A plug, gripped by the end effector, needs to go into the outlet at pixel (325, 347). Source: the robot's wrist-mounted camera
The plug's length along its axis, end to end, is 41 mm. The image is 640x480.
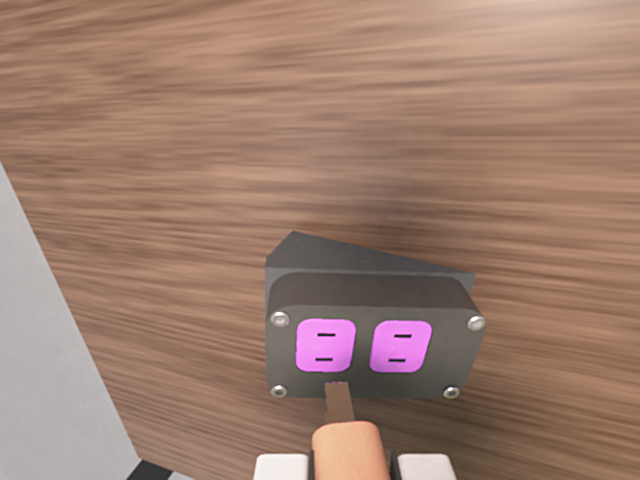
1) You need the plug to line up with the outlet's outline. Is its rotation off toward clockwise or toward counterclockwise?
It's off toward counterclockwise.
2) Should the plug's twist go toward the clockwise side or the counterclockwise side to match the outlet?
clockwise
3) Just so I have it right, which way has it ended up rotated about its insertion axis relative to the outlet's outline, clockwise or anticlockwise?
Anticlockwise
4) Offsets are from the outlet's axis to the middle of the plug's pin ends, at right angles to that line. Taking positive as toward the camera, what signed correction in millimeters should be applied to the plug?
-12 mm
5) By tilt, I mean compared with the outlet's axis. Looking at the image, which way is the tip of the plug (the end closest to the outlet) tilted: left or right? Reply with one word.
left
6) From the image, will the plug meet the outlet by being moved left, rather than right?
Yes
